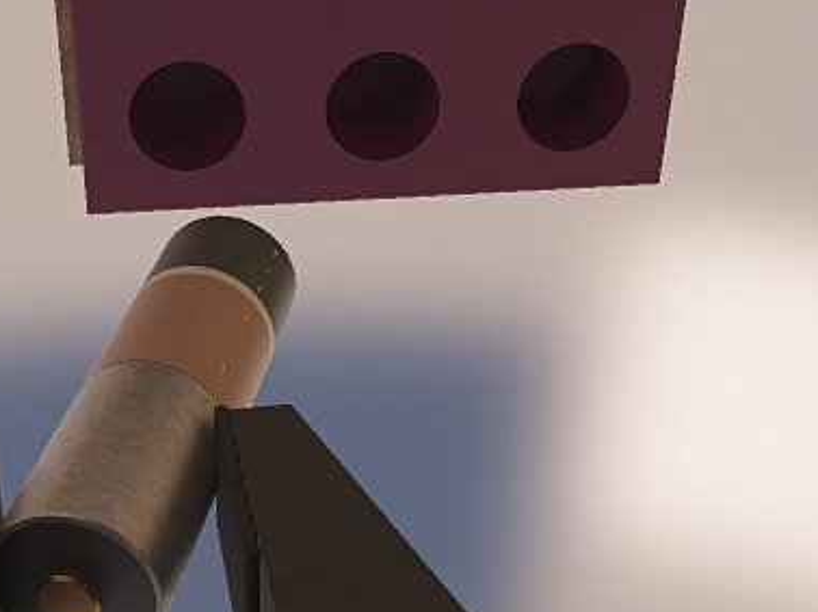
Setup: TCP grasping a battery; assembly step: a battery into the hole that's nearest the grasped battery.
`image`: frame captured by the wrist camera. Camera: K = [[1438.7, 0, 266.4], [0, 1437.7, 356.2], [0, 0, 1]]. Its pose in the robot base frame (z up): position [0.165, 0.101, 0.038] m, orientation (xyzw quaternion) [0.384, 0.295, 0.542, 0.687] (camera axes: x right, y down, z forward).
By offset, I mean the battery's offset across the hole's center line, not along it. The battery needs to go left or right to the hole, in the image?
Left
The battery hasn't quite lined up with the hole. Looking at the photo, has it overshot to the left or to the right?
It has overshot to the right.
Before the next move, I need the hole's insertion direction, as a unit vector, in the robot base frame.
[0.94, -0.33, 0.00]
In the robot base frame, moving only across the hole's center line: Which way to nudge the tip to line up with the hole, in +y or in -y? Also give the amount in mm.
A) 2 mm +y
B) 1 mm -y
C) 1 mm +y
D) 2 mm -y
D
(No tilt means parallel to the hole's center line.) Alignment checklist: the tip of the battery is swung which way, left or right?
right
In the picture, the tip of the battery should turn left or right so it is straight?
left
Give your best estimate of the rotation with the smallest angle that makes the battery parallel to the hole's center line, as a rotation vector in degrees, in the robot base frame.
[0, 0, -18]
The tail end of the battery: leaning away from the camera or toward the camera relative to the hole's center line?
toward
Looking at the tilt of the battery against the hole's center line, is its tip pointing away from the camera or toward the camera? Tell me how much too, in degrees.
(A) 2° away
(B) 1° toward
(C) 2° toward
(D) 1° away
A
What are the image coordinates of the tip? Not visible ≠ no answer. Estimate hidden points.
(228, 276)
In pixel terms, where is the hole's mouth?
(187, 117)
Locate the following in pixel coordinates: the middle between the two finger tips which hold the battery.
(108, 476)
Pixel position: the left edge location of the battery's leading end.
(162, 277)
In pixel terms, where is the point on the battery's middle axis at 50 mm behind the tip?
(71, 592)
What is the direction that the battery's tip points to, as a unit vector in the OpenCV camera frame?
[0.21, -0.51, 0.83]
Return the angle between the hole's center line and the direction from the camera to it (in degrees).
23°
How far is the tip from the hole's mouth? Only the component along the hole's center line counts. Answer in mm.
42 mm
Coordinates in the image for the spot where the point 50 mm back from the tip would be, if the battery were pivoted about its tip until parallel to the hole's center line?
(281, 603)
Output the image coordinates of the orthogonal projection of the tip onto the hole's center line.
(209, 276)
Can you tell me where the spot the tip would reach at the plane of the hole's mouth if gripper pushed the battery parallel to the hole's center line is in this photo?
(203, 118)
